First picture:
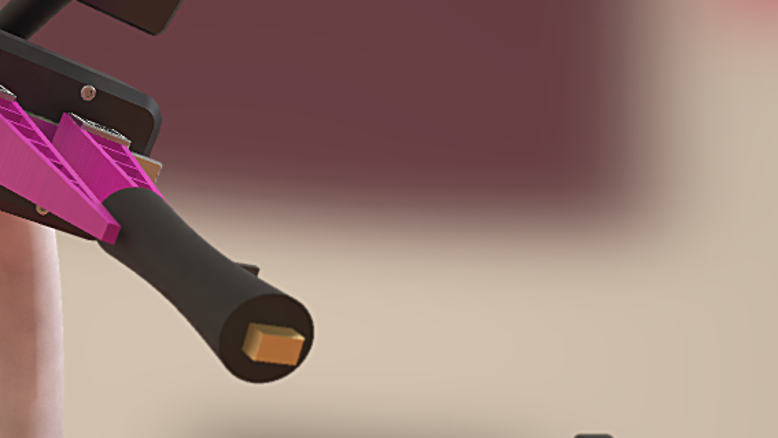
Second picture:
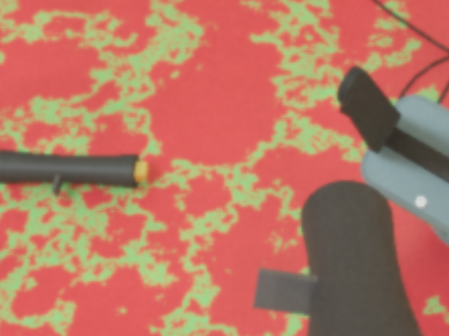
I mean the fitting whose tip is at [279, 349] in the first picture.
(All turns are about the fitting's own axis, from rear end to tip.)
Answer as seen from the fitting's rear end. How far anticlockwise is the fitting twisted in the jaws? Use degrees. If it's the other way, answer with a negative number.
-9
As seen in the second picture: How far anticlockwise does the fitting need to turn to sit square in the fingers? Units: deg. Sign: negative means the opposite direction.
9
